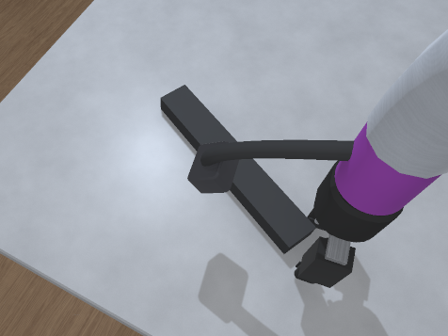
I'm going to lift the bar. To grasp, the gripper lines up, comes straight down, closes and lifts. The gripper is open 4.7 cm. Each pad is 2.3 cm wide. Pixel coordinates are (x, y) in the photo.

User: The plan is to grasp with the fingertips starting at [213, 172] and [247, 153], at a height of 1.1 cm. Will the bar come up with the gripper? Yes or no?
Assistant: Yes
